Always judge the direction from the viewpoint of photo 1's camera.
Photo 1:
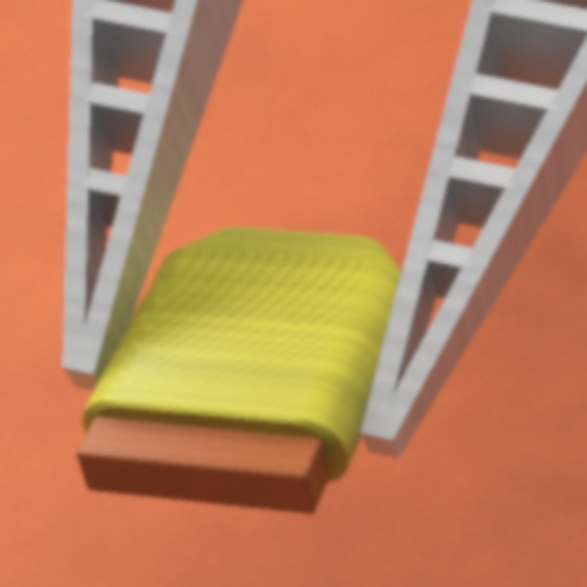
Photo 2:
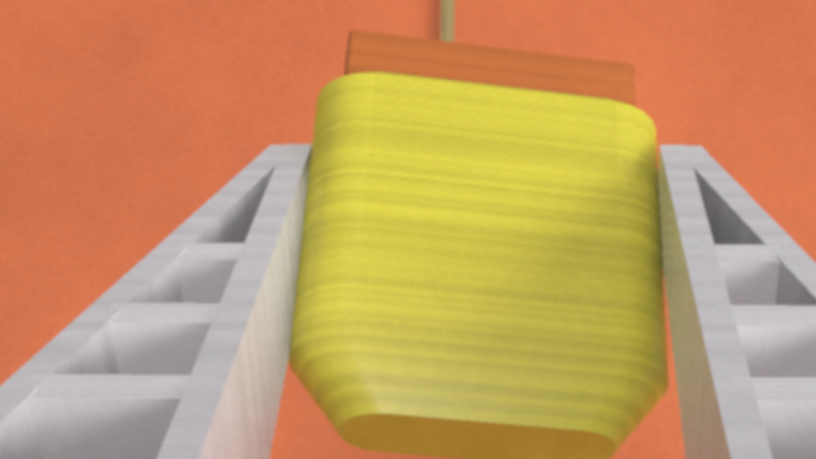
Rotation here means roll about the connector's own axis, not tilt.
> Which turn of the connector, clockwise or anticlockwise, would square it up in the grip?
clockwise
